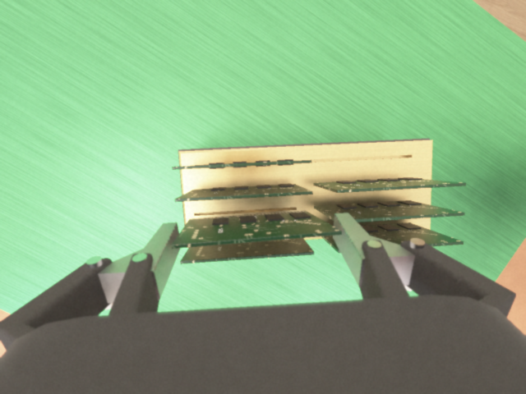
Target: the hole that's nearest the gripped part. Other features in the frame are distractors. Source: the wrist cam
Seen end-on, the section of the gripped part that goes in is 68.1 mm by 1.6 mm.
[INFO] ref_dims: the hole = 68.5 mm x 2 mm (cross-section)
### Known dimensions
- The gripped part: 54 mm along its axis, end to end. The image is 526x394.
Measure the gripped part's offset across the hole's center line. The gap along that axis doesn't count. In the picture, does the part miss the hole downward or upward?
It misses upward in the picture.
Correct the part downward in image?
Yes
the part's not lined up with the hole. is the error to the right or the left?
to the right
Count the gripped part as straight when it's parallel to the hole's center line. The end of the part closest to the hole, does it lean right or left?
It leans left.
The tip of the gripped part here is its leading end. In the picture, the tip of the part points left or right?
left
